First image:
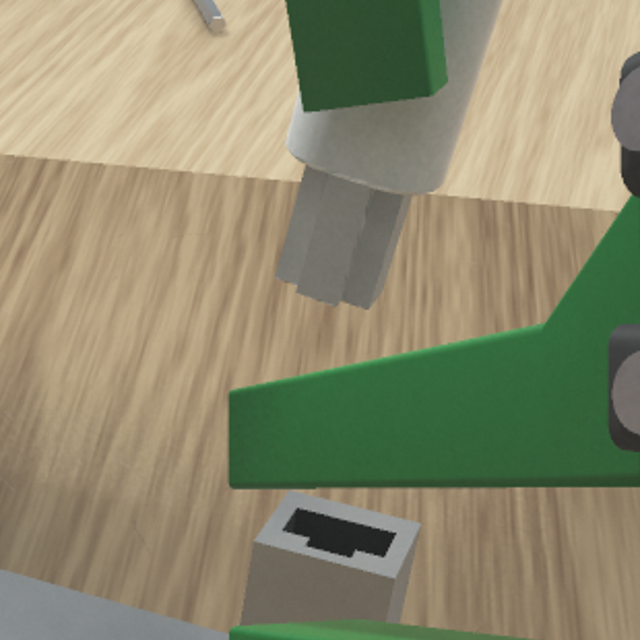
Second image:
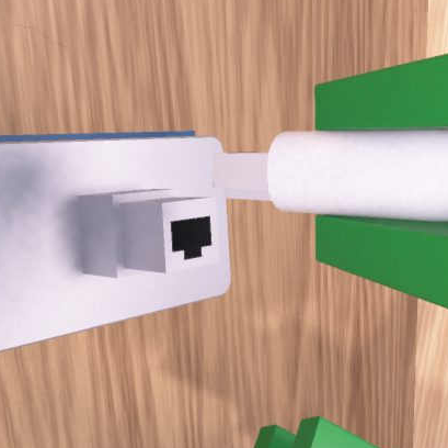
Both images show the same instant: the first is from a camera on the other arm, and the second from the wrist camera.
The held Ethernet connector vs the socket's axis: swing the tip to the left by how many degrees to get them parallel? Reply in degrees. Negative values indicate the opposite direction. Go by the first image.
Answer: -6

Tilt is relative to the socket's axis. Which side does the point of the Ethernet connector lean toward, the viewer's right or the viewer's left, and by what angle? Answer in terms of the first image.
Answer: The viewer's left, 6°

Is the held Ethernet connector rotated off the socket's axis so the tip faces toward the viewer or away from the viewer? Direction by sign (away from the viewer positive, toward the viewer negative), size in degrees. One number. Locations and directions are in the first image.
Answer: 4

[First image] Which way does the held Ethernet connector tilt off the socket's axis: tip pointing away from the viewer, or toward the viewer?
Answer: away

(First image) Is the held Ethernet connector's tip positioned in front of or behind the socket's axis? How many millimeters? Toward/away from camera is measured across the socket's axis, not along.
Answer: behind, 15.9 mm
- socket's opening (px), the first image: (339, 532)
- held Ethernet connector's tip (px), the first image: (328, 286)
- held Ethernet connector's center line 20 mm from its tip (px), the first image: (376, 122)
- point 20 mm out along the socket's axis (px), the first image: (370, 369)
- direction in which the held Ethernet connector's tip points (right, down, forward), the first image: [-0.19, 0.84, 0.51]
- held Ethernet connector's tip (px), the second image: (230, 169)
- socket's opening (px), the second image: (191, 233)
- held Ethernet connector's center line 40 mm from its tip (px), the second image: (420, 174)
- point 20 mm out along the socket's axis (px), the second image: (253, 236)
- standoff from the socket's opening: 23.7 mm
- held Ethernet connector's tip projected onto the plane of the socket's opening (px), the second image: (156, 172)
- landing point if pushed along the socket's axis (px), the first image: (296, 468)
